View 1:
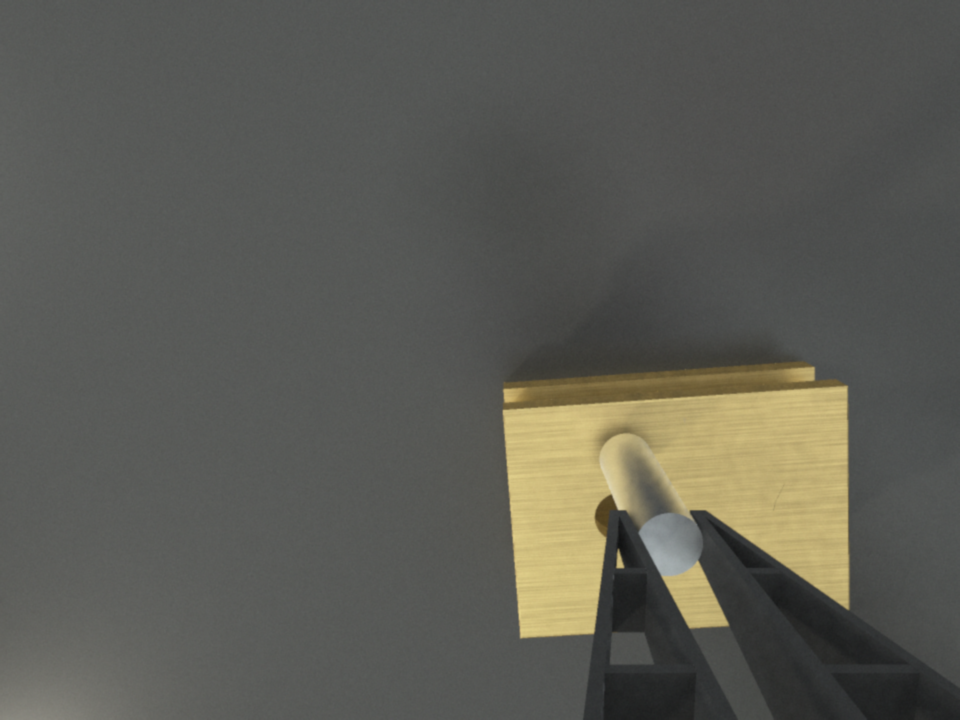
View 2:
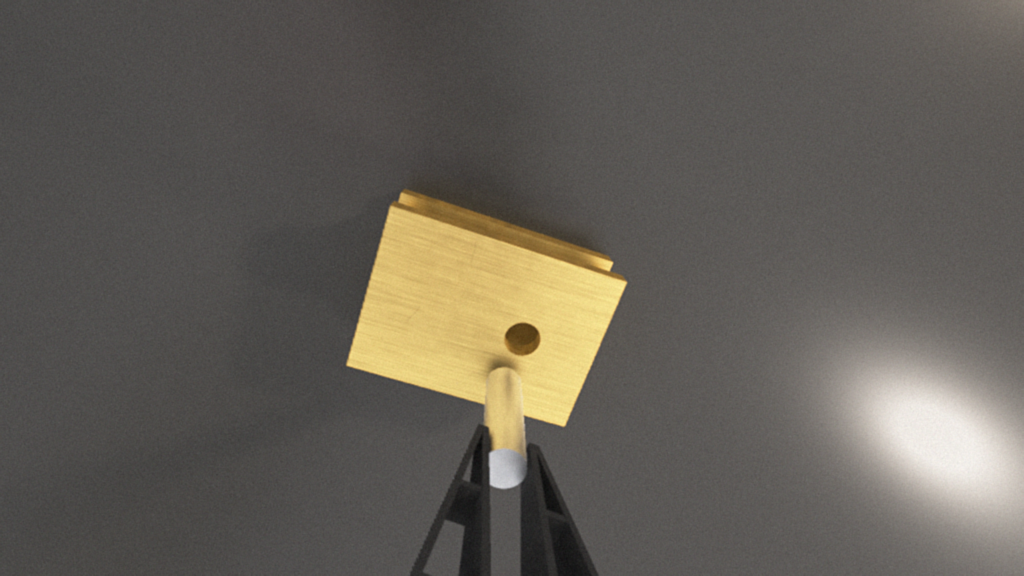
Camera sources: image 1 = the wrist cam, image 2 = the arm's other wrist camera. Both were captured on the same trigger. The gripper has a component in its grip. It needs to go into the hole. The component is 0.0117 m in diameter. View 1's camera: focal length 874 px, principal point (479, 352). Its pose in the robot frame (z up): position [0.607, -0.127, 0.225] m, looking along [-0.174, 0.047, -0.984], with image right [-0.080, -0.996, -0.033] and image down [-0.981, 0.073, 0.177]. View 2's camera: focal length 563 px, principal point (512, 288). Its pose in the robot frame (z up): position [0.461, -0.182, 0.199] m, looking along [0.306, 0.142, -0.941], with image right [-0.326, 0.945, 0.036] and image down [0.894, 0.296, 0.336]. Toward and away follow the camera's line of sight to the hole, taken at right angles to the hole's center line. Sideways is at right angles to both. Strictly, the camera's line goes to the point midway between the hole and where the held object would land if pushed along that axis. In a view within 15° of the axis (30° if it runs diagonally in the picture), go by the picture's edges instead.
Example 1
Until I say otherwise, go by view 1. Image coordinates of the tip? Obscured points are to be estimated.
(625, 458)
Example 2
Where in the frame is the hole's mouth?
(620, 517)
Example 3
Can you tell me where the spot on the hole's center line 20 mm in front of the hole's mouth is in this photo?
(632, 551)
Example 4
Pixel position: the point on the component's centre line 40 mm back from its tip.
(661, 529)
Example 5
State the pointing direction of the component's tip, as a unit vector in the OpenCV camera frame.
[0.00, -0.20, 0.98]
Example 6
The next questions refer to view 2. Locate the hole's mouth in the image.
(522, 339)
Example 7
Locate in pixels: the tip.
(503, 383)
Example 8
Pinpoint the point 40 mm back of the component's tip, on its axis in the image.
(504, 453)
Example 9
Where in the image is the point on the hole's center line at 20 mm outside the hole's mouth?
(526, 367)
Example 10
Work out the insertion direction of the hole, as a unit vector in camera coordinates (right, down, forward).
[-0.04, -0.34, 0.94]
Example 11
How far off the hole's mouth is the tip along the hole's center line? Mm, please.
4.1 mm
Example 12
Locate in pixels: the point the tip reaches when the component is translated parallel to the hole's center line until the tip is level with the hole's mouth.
(503, 377)
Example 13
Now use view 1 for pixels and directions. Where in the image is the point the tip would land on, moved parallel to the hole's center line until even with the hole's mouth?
(623, 453)
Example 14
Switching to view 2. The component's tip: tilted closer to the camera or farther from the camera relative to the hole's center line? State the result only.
farther
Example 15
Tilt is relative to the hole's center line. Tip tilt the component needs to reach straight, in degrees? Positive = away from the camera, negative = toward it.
-2°
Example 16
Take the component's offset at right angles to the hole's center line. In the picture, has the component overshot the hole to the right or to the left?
It has overshot to the left.
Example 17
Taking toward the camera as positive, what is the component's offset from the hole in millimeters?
-13.6 mm
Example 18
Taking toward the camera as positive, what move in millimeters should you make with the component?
13.6 mm
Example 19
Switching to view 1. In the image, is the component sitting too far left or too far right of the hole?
Right
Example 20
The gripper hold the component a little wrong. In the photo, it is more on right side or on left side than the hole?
Right side
